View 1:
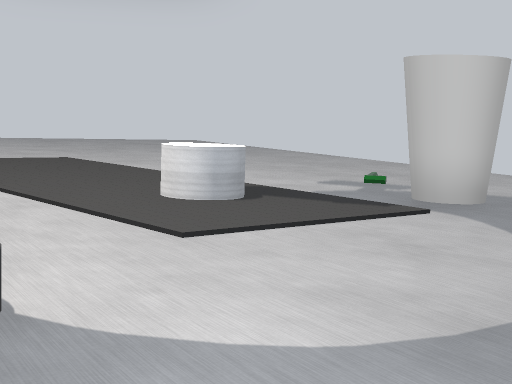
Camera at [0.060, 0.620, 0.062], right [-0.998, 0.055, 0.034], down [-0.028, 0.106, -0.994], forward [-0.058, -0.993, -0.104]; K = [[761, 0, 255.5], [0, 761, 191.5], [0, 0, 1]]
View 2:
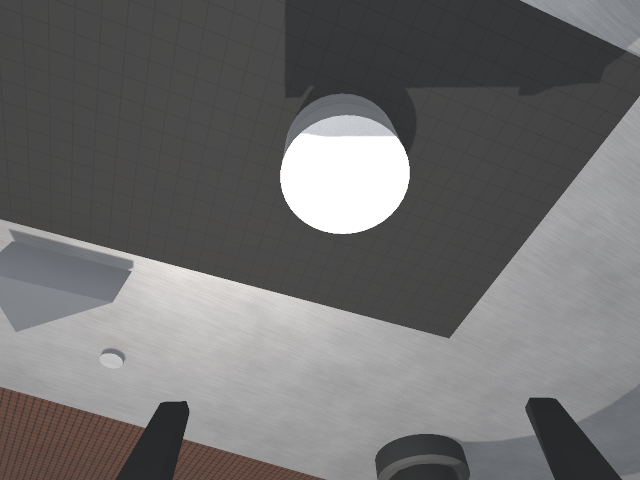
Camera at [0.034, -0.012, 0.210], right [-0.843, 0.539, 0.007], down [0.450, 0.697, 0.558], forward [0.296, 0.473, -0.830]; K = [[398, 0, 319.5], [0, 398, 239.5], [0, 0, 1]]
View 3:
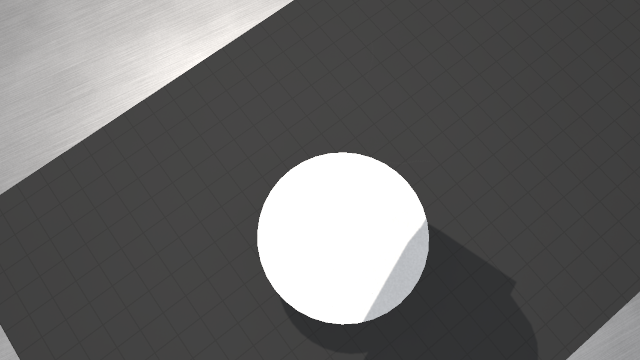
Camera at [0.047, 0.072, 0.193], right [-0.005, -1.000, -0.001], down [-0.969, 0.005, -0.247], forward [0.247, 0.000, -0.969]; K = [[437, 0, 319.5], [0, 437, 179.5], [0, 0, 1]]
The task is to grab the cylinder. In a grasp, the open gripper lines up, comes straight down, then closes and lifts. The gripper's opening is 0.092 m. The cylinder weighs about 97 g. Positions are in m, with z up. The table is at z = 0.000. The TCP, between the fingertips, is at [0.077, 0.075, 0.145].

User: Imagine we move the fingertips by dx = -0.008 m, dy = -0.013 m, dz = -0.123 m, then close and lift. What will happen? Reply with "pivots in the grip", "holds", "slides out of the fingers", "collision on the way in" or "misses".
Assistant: holds

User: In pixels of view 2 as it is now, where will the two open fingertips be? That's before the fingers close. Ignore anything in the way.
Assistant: [247, 167] and [428, 166]

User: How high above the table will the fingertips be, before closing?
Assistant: 0.022 m
